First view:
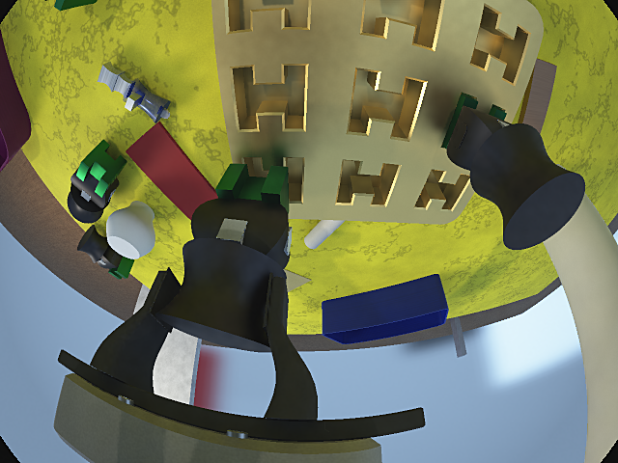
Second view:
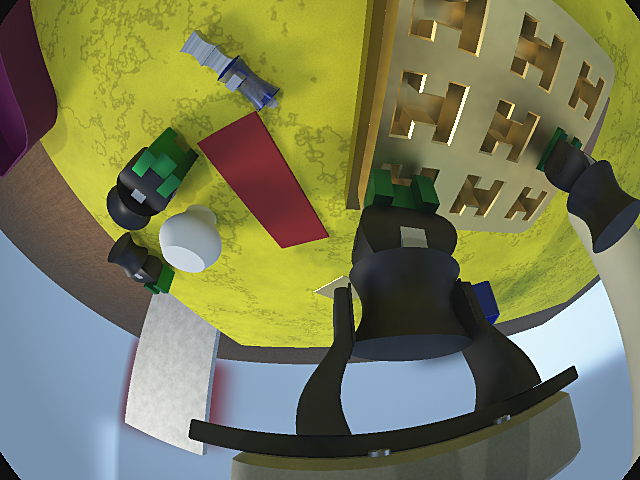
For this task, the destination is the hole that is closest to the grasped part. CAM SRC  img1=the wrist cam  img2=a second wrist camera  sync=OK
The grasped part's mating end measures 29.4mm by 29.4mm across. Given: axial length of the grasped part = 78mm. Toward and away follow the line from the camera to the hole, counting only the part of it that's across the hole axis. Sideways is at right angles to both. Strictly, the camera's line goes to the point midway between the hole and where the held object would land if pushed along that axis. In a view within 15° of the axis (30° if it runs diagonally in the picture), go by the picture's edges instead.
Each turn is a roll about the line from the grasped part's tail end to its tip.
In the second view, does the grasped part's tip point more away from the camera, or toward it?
away
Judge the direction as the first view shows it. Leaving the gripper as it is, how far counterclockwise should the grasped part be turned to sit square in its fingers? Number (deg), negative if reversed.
2.5
